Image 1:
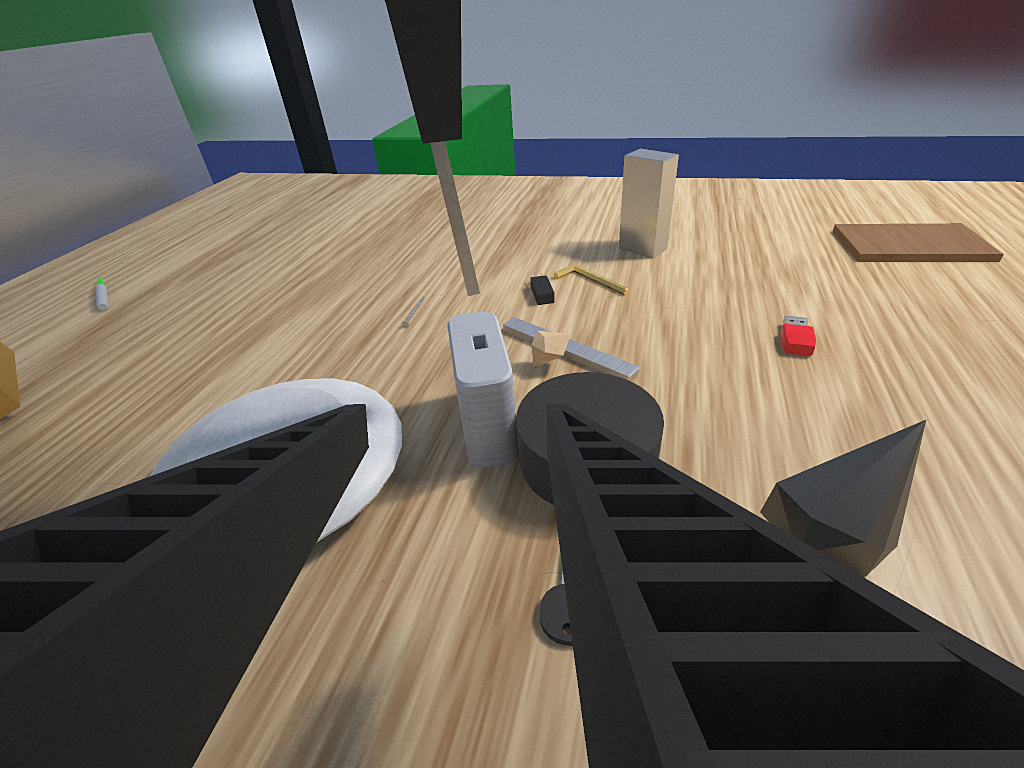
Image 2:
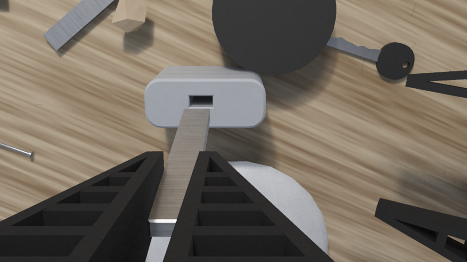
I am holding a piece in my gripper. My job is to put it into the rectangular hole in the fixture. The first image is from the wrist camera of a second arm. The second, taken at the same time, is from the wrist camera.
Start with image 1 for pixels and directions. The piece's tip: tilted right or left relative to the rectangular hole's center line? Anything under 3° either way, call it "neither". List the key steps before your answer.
Tip at [472, 289]
50 mm back along its center line: [442, 163]
If it were straight, that would be at [456, 161]
The difference has a component of 14.0 px left
At about 2.87 px/mm, that's 14.0 / 2.87 = 4.9 mm
Its back end leans asin(4.9 / 50) = 6° that way, so its tip points right
So: right
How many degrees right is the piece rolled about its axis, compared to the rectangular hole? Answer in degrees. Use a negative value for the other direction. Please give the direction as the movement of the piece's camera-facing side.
0
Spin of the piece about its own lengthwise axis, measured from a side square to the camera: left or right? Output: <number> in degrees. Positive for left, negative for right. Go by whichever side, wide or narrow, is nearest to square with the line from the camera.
0
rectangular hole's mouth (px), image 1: [479, 341]
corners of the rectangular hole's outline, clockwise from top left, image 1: [472, 335], [483, 333], [486, 347], [474, 348]
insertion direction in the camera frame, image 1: [0.07, 0.79, 0.61]
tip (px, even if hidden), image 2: [197, 113]
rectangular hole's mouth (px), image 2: [201, 101]
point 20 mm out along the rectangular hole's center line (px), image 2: [198, 111]
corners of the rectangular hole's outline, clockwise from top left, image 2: [189, 96], [212, 96], [212, 107], [189, 107]
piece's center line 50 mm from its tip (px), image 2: [185, 163]
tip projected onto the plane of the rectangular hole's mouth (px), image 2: [201, 101]
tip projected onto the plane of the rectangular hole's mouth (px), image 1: [479, 341]
